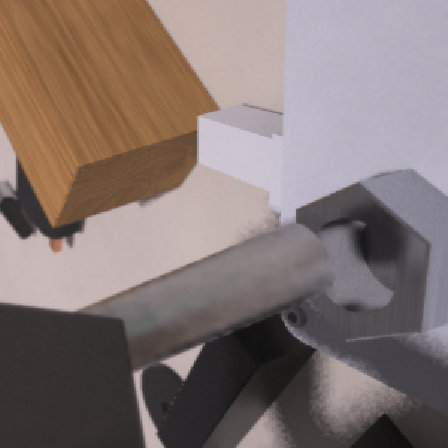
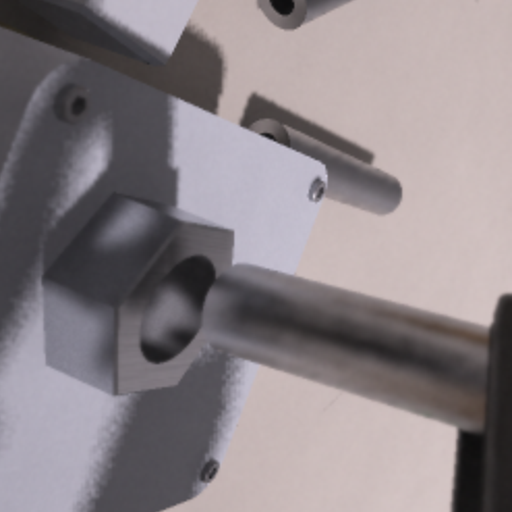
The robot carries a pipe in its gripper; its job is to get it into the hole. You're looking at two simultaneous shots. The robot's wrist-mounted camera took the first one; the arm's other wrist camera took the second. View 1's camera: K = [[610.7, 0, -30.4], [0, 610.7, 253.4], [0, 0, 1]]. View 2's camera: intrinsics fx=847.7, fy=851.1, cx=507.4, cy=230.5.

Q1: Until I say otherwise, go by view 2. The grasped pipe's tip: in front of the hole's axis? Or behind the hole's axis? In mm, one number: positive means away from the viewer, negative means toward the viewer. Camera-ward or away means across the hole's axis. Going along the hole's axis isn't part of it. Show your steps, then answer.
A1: View 2: leading end at (235, 307), hole at (179, 309)
View 1: leading end at (305, 258), hole at (350, 265)
Let g be the gap along the axis, d the offset away from view 2's camera, and s the offset downward in view 2
s ≈ -3.1 mm
In view 2 it looks 6.3 mm out along the axis: 0.88 g + 0.48 d + 0.01 s = 6.3
In view 1 it looks 5.5 mm out along the axis: 0.71 g - 0.47 d - 0.53 s = 5.5
Solving: g = 6.4 mm, d = 1.5 mm
=> 1.5
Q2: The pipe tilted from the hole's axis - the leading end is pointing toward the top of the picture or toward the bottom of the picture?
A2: down
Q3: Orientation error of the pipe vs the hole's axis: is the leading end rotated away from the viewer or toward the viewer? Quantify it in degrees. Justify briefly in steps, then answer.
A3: If it were straight, the pipe would be seen about 64° from end-on
It's seen about 51° from end-on
Its rear end leans 64 - 51 = 13° toward the viewer, so its leading end points away from the viewer
=> away, 13°
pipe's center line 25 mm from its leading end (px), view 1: (162, 317)
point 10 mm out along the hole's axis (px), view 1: (299, 280)
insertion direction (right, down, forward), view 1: [0.94, -0.22, 0.24]
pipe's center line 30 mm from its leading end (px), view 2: (426, 363)
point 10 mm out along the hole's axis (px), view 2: (243, 336)
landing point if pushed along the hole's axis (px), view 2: (195, 290)
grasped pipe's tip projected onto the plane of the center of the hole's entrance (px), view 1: (337, 249)
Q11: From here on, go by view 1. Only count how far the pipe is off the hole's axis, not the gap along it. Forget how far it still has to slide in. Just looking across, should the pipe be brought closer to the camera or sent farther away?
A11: closer
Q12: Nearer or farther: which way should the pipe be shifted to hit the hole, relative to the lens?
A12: Nearer
